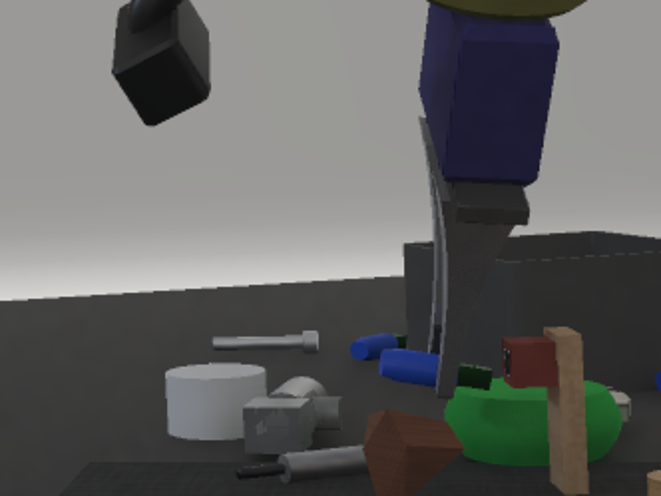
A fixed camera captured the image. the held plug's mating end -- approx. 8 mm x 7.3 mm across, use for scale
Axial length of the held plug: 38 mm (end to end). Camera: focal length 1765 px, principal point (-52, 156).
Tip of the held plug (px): (489, 379)
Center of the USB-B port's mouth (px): (507, 362)
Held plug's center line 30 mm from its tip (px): (403, 365)
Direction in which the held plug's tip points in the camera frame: [0.98, 0.15, -0.11]
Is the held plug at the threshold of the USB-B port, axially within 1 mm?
Yes
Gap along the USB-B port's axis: 0.8 mm
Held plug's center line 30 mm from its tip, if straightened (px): (402, 382)
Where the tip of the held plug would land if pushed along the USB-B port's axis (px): (491, 379)
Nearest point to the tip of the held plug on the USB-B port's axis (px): (504, 362)
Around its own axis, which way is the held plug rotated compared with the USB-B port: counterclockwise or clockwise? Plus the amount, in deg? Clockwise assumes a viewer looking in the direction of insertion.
Can't tell exactly from this view: somewhere between 33° clockwise and 7° counterclockwise. I'd look again from closer, or from another side.
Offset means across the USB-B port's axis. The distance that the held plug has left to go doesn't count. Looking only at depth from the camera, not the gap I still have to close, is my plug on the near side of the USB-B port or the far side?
It's on the far side.
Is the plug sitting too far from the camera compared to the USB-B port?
Yes
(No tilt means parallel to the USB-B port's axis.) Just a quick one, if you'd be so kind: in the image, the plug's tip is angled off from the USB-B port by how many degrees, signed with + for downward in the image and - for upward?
+11°
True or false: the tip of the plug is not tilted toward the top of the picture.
True
